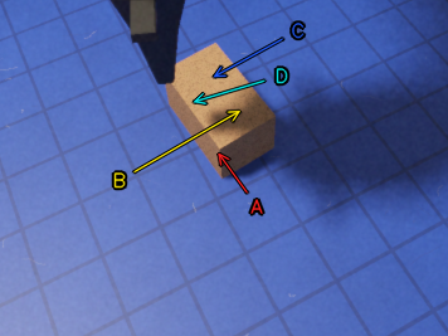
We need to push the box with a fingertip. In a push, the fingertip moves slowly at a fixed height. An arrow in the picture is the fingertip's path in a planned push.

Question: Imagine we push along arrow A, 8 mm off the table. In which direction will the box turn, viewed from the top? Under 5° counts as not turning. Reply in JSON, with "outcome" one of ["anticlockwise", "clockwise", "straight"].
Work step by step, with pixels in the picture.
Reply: The push goes from (246, 192) to (219, 154).
In the picture, it goes mostly up.
The center of mass is at (218, 109). Projected to the push's height, it's at (219, 119).
The push's line passes left of the center of mass.
Pushing up, left of the center of mass, turns it clockwise.
Answer: {"outcome": "clockwise"}
